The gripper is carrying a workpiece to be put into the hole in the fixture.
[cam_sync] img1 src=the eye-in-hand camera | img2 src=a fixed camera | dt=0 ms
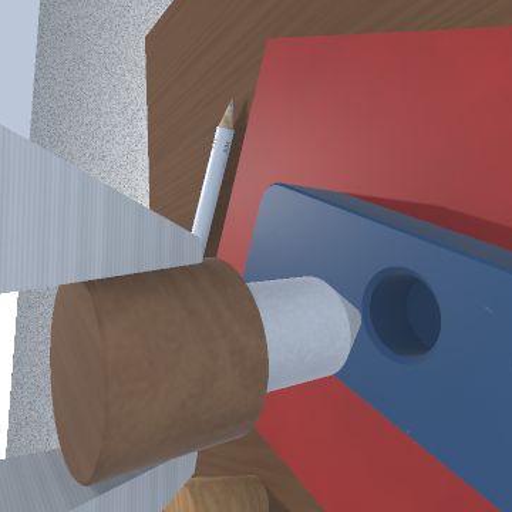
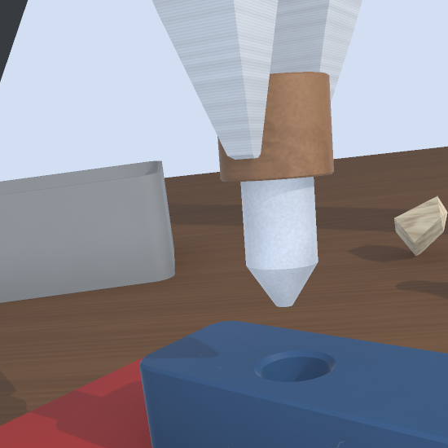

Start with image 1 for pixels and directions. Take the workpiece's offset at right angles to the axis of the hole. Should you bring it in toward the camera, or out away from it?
Out away from it
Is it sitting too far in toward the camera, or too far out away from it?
Too far in toward the camera
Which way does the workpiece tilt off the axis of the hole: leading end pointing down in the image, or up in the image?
up
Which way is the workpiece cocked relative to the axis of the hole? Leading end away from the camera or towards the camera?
towards
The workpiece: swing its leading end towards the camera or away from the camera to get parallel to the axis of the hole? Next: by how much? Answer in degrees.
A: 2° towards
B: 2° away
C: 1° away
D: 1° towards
B
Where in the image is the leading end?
(353, 317)
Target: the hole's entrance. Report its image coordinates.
(399, 314)
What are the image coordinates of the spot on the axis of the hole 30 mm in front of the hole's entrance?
(308, 318)
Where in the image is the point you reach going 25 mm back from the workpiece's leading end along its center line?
(263, 334)
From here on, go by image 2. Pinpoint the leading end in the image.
(284, 305)
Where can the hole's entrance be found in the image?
(294, 365)
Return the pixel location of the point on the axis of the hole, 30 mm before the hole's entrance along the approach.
(283, 261)
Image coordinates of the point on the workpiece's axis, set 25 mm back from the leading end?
(279, 214)
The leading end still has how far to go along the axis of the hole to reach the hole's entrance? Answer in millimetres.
17.6 mm
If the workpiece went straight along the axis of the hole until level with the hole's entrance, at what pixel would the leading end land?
(291, 365)
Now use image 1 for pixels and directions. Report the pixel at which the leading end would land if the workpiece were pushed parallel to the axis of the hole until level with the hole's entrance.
(403, 314)
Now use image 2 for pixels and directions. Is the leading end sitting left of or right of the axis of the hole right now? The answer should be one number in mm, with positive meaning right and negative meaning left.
-1.0
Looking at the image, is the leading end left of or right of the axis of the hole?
left
